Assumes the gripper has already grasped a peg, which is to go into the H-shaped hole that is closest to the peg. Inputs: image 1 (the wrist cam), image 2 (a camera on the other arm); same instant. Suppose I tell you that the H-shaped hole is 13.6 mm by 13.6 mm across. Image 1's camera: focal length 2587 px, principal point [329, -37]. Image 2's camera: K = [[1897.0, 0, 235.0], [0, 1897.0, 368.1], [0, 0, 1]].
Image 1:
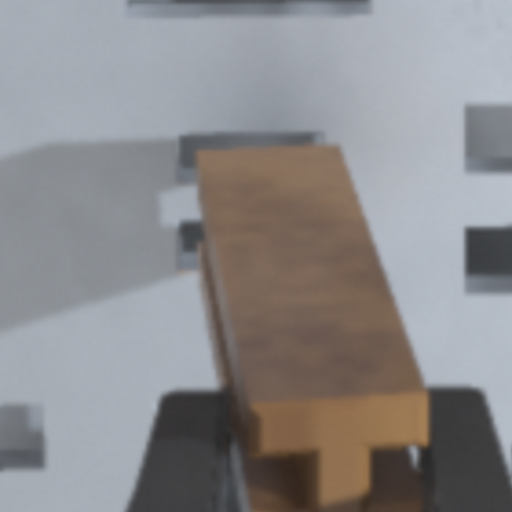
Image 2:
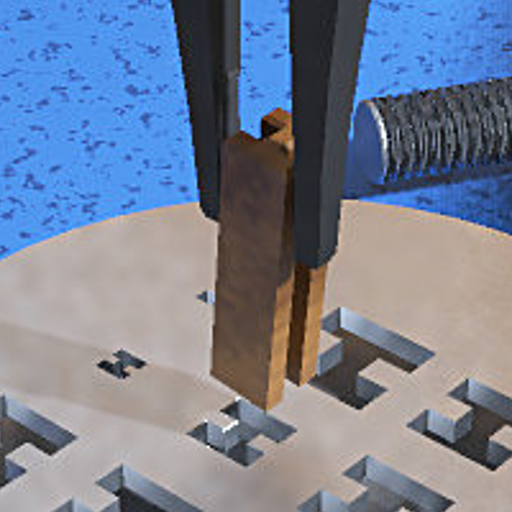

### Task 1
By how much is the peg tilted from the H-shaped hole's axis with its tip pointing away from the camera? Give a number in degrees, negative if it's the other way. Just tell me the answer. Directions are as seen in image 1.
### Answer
-2
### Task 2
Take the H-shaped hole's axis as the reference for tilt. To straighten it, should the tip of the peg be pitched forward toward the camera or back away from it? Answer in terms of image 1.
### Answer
The tip should be pitched back away from the camera.
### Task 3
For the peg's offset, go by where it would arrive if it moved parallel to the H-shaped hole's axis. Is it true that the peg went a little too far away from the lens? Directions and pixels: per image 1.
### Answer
No
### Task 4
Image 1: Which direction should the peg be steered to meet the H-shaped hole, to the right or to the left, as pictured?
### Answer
It should be steered to the left.
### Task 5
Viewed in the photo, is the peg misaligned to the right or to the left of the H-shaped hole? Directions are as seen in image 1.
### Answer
Right
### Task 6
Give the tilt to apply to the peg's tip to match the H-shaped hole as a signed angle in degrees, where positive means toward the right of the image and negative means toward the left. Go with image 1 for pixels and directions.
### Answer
+7°
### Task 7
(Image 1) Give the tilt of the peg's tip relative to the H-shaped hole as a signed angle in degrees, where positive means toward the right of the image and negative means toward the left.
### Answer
-7°
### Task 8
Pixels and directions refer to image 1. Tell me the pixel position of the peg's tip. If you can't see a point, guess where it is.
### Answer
[267, 210]
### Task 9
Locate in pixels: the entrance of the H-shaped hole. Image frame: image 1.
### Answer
[249, 202]
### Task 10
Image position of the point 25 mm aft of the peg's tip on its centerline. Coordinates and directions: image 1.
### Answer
[299, 328]
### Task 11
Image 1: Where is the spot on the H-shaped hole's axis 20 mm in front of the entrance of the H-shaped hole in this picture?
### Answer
[244, 279]
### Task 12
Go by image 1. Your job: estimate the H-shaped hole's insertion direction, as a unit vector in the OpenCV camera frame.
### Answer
[-0.01, -0.24, 0.97]
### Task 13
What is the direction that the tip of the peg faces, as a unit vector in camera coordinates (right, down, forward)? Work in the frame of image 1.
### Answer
[-0.12, -0.29, 0.95]
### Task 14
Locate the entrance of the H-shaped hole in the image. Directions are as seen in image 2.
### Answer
[242, 431]
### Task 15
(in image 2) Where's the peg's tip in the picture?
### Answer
[262, 378]
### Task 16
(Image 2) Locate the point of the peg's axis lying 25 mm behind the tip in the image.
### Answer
[271, 267]
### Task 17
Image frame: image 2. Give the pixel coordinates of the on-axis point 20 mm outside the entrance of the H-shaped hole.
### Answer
[242, 339]
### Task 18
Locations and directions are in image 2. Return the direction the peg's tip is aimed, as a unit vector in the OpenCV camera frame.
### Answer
[-0.05, 0.73, 0.68]
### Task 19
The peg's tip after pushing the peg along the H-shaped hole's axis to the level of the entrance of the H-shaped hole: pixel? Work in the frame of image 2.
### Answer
[262, 428]
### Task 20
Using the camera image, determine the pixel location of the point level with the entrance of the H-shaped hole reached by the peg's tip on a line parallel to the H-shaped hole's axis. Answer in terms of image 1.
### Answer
[269, 171]
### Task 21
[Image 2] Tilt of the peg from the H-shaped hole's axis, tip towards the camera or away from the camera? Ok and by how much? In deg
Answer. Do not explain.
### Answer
7° away
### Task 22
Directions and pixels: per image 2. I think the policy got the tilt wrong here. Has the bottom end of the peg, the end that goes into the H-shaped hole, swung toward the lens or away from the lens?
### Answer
away
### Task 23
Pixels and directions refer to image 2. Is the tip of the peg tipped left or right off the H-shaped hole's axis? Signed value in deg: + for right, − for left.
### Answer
-3
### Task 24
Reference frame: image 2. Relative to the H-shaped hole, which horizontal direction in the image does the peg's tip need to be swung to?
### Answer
Right
